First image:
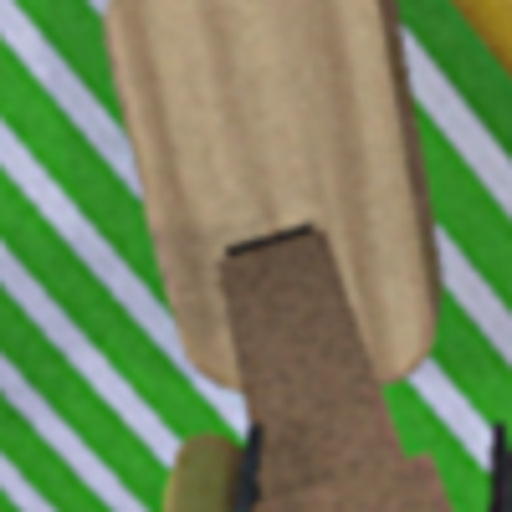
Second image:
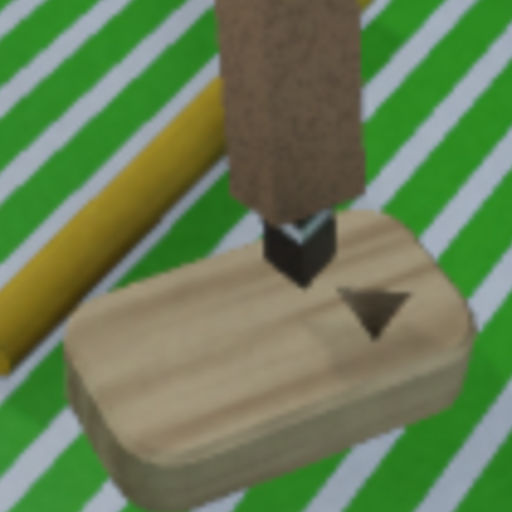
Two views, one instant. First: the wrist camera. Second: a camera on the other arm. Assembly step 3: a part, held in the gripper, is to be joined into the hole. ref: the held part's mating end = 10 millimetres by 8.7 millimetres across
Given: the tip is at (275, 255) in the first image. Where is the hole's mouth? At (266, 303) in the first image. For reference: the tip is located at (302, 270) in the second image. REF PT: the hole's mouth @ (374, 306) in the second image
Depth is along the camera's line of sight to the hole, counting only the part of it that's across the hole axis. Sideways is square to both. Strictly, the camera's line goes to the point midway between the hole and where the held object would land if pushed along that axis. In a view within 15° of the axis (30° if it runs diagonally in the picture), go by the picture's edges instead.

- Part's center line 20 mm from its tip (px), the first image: (298, 342)
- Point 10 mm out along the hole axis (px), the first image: (247, 346)
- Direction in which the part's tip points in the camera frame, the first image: [-0.17, -0.37, 0.91]
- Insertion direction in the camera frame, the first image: [0.15, -0.40, 0.90]
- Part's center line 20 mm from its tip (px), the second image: (294, 141)
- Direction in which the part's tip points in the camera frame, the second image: [0.10, 0.84, 0.53]
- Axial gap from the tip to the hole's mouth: 8 mm
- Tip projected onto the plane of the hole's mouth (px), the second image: (297, 305)
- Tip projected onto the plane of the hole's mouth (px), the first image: (288, 225)

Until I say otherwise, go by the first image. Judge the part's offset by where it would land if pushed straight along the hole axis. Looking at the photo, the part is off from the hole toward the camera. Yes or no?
Yes

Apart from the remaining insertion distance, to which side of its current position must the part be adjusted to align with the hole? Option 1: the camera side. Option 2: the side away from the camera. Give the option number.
2

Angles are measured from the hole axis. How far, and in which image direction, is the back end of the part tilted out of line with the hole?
16° to the right

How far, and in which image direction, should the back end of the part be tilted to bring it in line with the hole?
16° to the left

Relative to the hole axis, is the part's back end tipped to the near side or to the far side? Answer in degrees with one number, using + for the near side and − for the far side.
9
